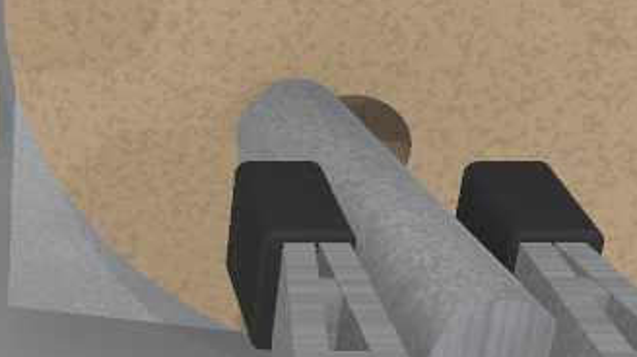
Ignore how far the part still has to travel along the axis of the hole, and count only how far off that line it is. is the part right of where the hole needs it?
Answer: no

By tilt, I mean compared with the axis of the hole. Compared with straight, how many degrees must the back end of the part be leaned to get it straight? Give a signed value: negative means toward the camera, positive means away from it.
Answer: +5°

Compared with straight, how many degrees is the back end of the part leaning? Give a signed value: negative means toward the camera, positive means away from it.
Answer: -5°

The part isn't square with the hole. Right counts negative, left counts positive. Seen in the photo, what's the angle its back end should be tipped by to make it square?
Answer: 20°

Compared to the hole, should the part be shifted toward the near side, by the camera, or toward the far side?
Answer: Toward the far side, 4.2 mm.

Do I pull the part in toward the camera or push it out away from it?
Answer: Push it out away from the camera, 4.2 mm.
